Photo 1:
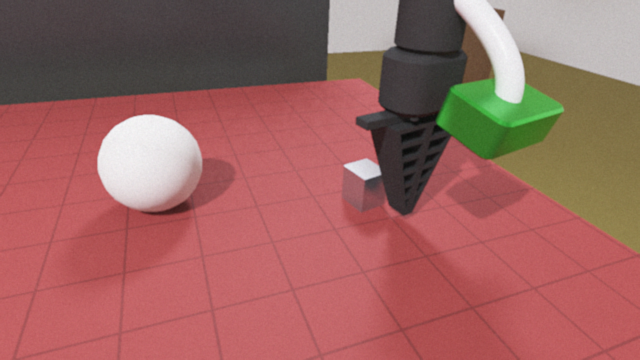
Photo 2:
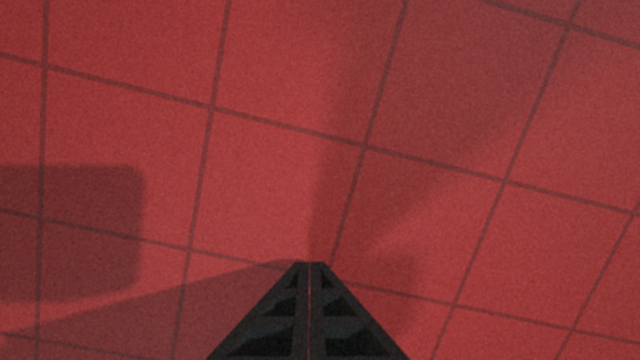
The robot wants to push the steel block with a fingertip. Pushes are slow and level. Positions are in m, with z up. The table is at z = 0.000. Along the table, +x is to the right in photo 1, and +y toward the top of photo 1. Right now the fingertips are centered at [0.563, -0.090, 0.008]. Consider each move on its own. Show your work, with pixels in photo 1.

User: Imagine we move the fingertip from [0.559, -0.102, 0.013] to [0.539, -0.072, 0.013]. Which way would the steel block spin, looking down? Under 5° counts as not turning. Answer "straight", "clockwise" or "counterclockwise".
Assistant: Center of mass: [364, 185]
Path: [399, 212] to [367, 190]
The line of the push goes through the center of mass.
That leaves almost no lever to turn it.
Answer: straight

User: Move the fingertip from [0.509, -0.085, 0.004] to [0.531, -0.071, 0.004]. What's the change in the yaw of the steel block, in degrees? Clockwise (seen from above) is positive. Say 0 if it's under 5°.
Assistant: Center of mass: [364, 185]
Path: [331, 207] to [357, 198]
The line of the push goes through the center of mass.
That leaves almost no lever to turn it.
Answer: 0

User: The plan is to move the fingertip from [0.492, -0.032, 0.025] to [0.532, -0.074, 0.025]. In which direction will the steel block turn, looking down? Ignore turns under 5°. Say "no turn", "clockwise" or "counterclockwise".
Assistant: Center of mass: [364, 185]
Path: [311, 154] to [360, 179]
Looking along the push, its line passes 0.008 m right of the center of mass.
Pushing on the right turns it counterclockwise.
Answer: counterclockwise
